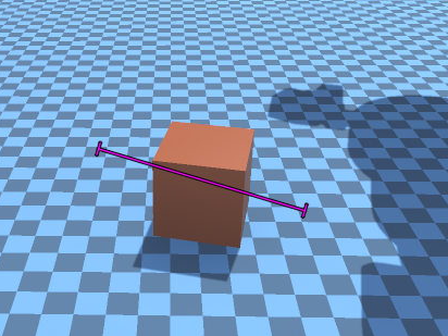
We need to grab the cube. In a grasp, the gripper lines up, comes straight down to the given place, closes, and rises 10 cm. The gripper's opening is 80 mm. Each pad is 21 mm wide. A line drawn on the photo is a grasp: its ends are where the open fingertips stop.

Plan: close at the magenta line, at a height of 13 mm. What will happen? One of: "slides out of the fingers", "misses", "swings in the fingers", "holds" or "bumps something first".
holds
